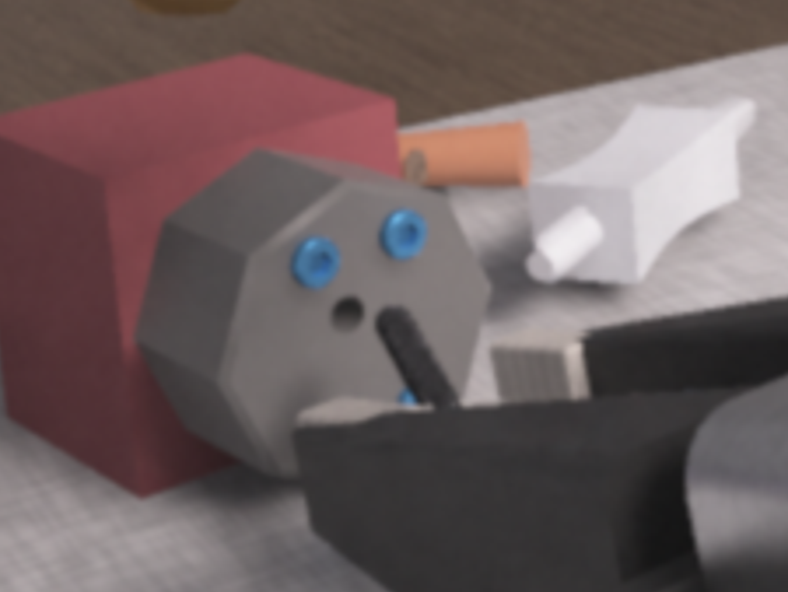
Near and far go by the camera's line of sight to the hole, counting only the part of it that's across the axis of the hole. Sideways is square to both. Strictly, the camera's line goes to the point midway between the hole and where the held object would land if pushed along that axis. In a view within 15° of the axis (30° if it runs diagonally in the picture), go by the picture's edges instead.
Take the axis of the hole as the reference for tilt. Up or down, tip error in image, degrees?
Up 15°
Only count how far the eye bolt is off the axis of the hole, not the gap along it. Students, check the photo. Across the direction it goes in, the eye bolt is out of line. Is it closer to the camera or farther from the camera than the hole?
Closer
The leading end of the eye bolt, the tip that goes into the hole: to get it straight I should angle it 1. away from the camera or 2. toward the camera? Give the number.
2
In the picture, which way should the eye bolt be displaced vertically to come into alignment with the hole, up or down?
Down
